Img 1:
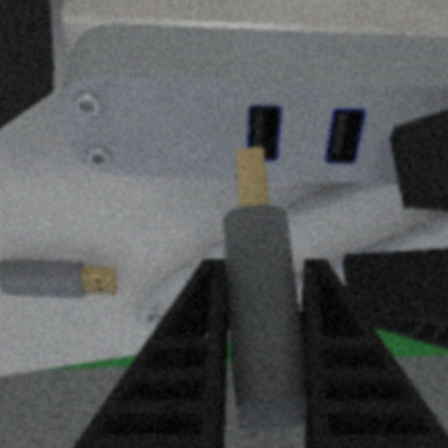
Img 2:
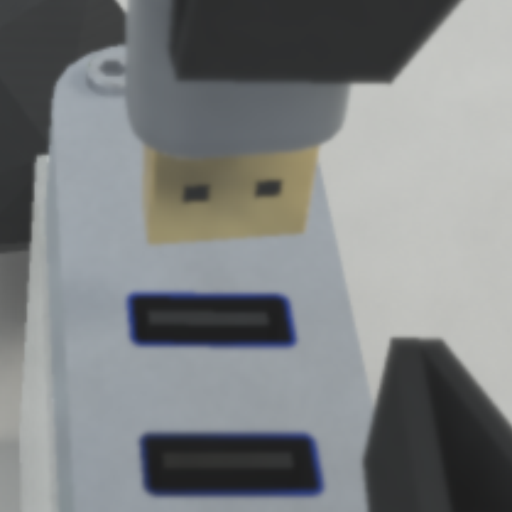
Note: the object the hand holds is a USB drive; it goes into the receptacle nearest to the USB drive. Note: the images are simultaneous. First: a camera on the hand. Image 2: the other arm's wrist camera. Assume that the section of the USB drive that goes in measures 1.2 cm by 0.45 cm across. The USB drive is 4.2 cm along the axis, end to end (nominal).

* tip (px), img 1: (249, 171)
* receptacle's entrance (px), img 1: (263, 134)
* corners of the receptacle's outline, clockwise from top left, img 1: (250, 106), (280, 107), (275, 160), (248, 159)
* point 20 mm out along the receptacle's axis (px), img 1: (263, 223)
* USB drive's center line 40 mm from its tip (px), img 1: (271, 404)
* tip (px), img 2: (222, 218)
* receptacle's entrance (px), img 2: (211, 319)
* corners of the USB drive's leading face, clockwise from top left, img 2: (140, 202), (295, 191), (305, 235), (147, 247)
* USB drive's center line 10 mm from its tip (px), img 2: (232, 126)
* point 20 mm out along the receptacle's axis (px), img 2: (247, 127)
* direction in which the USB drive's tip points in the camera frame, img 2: [-0.01, 0.61, 0.79]
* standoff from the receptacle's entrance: 9 mm
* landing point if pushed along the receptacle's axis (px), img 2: (207, 298)
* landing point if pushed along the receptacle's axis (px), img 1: (250, 133)
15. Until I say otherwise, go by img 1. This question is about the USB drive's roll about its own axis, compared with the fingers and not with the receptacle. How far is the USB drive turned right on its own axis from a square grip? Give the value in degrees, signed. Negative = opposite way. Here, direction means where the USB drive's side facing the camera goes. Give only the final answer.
0
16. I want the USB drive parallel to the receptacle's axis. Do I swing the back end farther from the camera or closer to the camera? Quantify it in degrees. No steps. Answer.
closer, 5°
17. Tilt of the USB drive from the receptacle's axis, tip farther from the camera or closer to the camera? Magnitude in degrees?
closer, 5°
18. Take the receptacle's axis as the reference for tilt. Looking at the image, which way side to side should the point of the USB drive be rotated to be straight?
Right
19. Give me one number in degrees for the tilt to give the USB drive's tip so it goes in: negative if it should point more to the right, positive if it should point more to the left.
-5°
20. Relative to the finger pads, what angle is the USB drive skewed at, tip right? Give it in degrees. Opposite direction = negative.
-5
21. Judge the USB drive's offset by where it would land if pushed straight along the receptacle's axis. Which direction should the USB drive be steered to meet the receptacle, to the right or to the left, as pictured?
It should be steered to the right.
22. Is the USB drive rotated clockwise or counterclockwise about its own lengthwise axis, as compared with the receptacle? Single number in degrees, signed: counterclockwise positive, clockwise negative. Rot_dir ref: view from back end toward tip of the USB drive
3
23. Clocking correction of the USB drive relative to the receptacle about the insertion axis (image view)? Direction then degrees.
CW 3 deg
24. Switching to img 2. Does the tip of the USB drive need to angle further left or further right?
Further left
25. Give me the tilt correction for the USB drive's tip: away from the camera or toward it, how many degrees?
Toward the camera, 6°
